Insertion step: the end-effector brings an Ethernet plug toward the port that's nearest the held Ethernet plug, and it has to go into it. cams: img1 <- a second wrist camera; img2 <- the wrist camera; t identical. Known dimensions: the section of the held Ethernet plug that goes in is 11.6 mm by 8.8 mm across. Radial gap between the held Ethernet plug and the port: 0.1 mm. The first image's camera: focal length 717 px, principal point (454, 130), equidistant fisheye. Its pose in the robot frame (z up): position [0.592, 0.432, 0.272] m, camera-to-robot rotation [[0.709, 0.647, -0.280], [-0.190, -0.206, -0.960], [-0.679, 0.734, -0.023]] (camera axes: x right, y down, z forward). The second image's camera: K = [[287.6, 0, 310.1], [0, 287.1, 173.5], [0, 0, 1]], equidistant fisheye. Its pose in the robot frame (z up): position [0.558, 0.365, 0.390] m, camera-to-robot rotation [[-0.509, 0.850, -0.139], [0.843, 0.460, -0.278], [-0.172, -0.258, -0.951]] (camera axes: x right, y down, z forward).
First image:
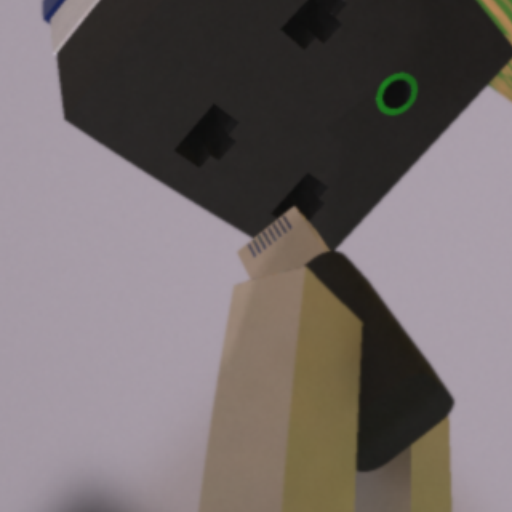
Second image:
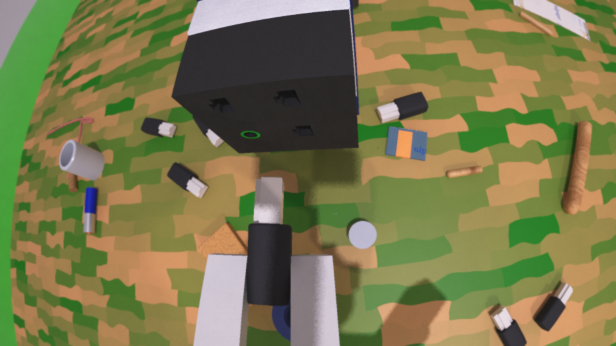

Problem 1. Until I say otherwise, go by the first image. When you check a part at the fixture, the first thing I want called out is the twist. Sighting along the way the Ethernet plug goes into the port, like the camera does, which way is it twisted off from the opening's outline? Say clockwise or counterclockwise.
clockwise
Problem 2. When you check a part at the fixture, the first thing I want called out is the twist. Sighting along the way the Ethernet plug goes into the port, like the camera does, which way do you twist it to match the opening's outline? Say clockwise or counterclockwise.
counterclockwise
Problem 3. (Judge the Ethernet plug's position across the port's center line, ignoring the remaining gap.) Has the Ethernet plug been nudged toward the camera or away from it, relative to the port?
Away from it
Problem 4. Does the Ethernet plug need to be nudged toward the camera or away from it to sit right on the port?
Toward it
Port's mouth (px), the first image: (206, 136)
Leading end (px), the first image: (276, 239)
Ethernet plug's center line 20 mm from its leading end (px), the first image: (325, 322)
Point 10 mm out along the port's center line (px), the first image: (220, 162)
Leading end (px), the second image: (273, 181)
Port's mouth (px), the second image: (289, 98)
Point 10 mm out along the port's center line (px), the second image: (288, 123)
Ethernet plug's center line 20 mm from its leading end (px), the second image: (270, 241)
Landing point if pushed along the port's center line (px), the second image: (278, 100)
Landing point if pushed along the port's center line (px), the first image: (223, 147)
